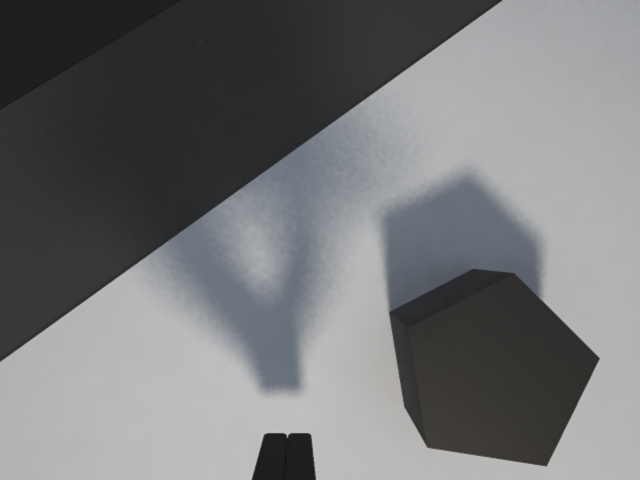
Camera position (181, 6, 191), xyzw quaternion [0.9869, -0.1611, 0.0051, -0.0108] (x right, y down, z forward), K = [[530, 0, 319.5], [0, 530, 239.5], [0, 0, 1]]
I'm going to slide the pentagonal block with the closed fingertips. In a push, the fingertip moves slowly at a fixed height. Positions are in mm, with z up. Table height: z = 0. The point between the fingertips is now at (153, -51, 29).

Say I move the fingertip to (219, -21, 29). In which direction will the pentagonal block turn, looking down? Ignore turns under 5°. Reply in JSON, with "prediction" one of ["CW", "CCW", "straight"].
{"prediction": "CW"}

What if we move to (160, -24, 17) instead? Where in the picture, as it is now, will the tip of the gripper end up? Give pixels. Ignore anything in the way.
(283, 359)

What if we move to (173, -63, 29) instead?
(363, 473)

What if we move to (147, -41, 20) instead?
(262, 424)

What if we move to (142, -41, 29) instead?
(243, 439)
